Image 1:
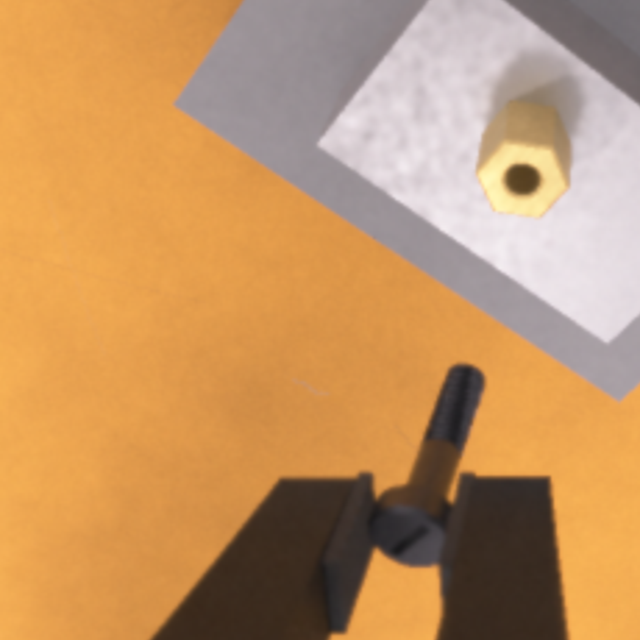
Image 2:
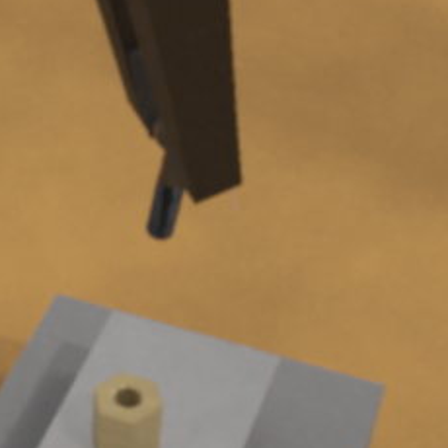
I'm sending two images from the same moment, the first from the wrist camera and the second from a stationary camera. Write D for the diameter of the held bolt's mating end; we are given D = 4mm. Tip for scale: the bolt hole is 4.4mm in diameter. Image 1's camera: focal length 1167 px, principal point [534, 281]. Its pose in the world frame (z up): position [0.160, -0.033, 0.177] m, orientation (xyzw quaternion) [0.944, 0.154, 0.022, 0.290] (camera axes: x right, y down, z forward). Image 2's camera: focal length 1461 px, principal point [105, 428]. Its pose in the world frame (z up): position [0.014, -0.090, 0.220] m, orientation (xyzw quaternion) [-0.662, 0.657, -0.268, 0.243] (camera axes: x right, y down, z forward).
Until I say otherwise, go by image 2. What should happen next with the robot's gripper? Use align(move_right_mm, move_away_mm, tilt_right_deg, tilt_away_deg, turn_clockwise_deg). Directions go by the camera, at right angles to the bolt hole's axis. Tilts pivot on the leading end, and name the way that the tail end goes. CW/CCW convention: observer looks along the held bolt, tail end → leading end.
align(-2.8, 2.4, -6, 6, 0)
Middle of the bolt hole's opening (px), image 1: [522, 181]
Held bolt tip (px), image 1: [466, 377]
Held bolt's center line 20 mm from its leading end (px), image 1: [410, 537]
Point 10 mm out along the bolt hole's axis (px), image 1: [517, 223]
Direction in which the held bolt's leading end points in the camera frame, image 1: [0.19, -0.60, 0.78]
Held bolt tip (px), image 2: [159, 231]
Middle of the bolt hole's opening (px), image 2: [128, 396]
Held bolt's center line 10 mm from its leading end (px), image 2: [172, 179]
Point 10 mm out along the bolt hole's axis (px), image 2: [131, 351]
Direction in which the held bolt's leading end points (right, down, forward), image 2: [-0.14, 0.58, 0.80]
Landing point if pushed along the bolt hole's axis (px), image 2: [145, 408]
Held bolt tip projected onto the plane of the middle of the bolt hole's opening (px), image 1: [495, 193]
